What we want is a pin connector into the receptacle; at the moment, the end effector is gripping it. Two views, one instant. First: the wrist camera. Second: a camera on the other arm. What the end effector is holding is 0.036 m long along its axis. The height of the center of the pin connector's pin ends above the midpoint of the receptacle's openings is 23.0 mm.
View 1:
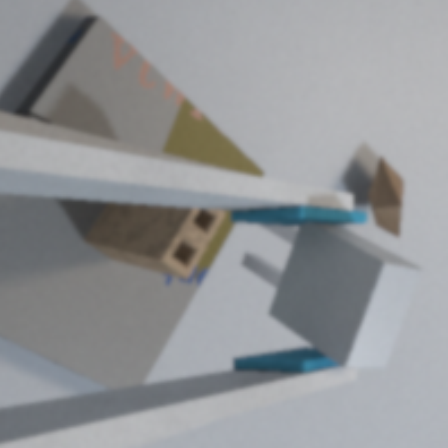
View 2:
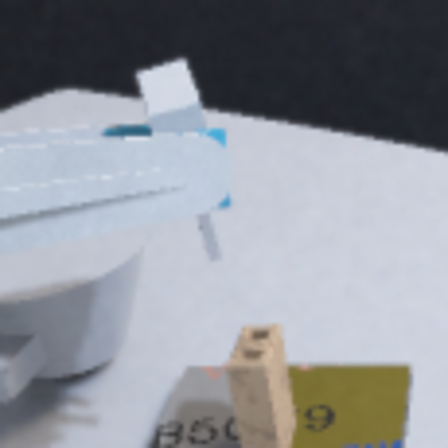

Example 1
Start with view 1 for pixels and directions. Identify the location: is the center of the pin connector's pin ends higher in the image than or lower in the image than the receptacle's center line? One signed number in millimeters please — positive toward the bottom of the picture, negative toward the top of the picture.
-1.9

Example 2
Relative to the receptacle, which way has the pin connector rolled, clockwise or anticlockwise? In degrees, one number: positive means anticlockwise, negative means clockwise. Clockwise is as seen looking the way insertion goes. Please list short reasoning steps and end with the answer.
Across its tip, its midline runs from (246, 265) to (265, 211)
Matched to the receptacle, that would run from (237, 261) to (273, 216)
So it's rolled about 23° anticlockwise
Answer: 23

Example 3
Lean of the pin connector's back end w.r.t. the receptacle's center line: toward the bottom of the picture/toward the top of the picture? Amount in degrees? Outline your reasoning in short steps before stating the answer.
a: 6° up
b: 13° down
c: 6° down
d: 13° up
Tip at (255, 238)
30 mm back along its center line: (360, 302)
If it were straight, that would be at (384, 265)
The difference has a component of 41.5 px toward the bottom of the picture
At about 6.39 px/mm, that's 41.5 / 6.39 = 6.5 mm
Its back end leans asin(6.5 / 30) = 13° that way, so its tip points toward the top of the picture
Answer: b

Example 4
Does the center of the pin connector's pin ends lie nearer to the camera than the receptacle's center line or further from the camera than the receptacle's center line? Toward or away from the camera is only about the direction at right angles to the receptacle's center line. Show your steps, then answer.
View 1: tip at (255, 238), receptacle at (195, 236)
View 2: tip at (210, 244), receptacle at (254, 343)
Let g be the gap along the axis, d the offset away from view 1's camera, and s the offset downward in view 1
s ≈ -1.9 mm
In view 1 it looks 10.3 mm out along the axis: 0.62 g + 0.78 d + 0.01 s = 10.3
In view 2 it looks 20.5 mm out along the axis: 0.86 g + 0.04 d - 0.51 s = 20.5
Solving: g = 22.9 mm, d = -5.0 mm
Answer: nearer

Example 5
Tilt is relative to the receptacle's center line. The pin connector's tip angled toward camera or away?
away
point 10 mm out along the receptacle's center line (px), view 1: (227, 243)
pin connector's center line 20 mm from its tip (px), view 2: (187, 160)
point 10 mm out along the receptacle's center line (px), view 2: (247, 301)
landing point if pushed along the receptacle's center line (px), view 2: (228, 344)
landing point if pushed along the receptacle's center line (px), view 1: (176, 222)
